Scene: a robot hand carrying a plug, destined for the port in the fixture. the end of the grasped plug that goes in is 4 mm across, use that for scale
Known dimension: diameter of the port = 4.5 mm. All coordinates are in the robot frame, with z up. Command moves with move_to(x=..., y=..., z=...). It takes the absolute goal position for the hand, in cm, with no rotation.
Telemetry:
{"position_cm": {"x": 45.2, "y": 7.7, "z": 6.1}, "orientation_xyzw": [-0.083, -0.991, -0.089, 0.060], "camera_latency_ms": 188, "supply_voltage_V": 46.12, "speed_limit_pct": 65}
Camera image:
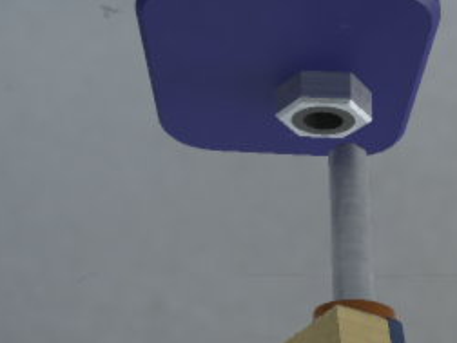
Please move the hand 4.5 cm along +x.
move_to(x=49.7, y=7.7, z=6.1)
